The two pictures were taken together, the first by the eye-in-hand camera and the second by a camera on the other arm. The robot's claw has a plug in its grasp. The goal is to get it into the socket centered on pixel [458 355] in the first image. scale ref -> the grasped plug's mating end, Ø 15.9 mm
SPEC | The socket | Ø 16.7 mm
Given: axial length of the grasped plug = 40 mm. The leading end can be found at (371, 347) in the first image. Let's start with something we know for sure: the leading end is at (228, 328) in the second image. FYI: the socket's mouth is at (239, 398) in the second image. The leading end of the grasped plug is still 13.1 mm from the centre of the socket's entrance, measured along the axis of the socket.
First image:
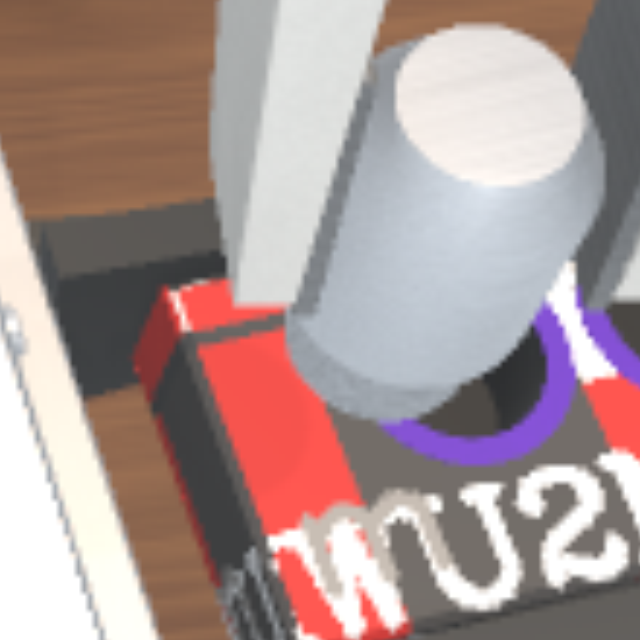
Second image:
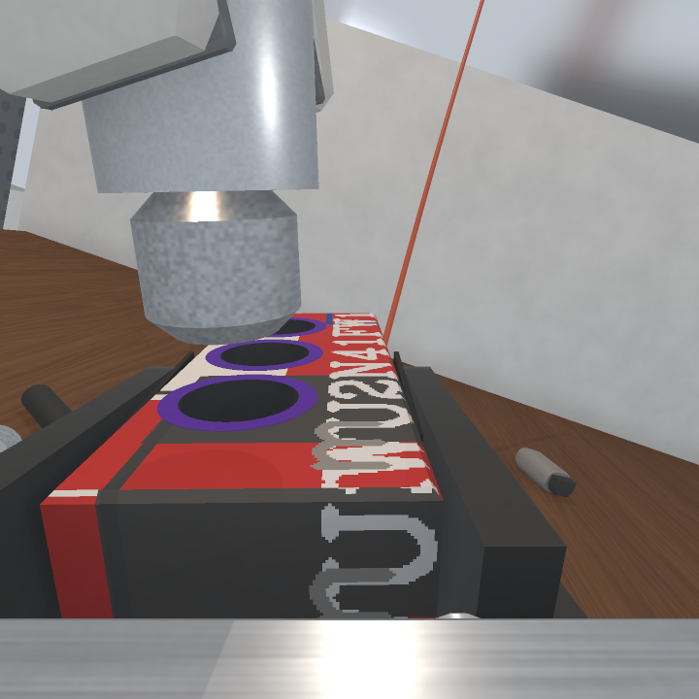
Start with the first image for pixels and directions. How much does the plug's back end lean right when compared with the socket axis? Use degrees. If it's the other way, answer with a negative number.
-4
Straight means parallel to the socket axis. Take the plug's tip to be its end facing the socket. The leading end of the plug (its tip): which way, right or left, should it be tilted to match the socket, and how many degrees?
Left, 4°
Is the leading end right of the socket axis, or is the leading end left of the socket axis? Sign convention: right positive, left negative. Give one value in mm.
-12.3
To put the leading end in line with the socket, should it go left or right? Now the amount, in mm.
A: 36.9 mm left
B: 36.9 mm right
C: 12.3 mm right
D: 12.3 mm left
C
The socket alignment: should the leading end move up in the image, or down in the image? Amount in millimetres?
5.8 mm up
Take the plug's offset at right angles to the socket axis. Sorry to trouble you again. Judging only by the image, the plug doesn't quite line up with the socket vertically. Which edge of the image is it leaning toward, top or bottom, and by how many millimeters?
Bottom, 5.8 mm
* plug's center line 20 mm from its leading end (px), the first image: (425, 237)
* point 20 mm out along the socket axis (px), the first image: (530, 255)
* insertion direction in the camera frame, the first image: [-0.08, 0.45, 0.89]
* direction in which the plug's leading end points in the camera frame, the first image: [-0.02, 0.45, 0.89]
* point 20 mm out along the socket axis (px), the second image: (230, 254)
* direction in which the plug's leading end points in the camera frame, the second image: [0.02, 0.95, 0.32]
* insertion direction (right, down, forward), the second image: [0.00, 0.96, 0.26]
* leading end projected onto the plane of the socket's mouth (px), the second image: (235, 440)
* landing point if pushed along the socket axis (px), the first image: (333, 408)
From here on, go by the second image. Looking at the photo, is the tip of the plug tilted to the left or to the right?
To the right.
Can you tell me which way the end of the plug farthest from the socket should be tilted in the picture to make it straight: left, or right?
Right
